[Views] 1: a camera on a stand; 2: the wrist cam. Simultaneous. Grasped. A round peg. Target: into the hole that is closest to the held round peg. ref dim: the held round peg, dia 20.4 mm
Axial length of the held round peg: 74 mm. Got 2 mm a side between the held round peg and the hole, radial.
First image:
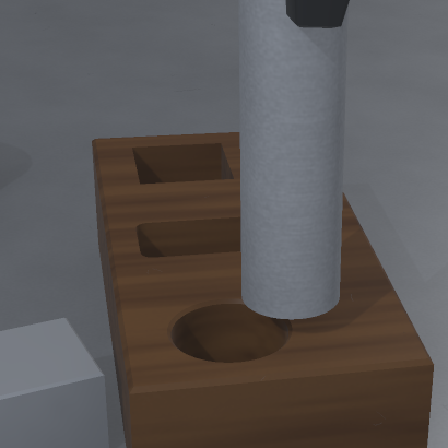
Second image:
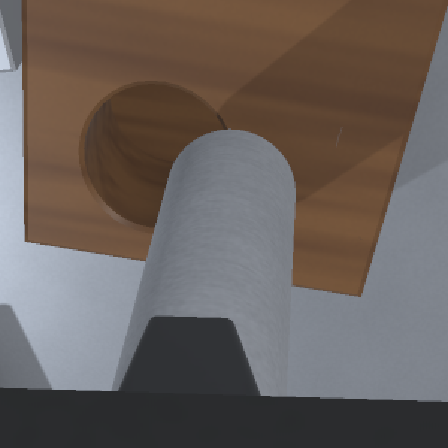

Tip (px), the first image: (290, 295)
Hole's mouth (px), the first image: (230, 329)
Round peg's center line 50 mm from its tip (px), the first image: (293, 64)
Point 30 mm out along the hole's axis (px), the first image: (228, 199)
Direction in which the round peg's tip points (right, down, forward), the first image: [-0.05, 0.88, 0.47]
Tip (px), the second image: (231, 194)
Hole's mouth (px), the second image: (156, 162)
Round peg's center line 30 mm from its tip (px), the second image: (215, 294)
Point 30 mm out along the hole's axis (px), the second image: (129, 257)
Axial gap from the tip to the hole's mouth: 6.9 mm
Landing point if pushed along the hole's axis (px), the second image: (234, 174)
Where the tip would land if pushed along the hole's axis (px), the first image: (290, 323)
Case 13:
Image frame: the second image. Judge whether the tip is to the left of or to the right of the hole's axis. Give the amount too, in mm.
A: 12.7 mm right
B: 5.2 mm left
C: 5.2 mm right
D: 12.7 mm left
A
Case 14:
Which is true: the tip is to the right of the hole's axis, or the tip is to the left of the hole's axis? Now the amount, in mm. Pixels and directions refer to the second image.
Right, 12.7 mm
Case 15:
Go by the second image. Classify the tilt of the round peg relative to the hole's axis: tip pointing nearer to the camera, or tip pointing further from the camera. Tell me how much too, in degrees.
Further, 1°
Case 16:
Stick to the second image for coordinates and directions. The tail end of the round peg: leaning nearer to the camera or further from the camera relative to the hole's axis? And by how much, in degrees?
Nearer, 1°
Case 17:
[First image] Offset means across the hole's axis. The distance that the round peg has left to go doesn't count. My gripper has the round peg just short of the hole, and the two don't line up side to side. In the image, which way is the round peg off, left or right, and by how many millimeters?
Right, 12.6 mm
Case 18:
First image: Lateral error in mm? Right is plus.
12.6 mm
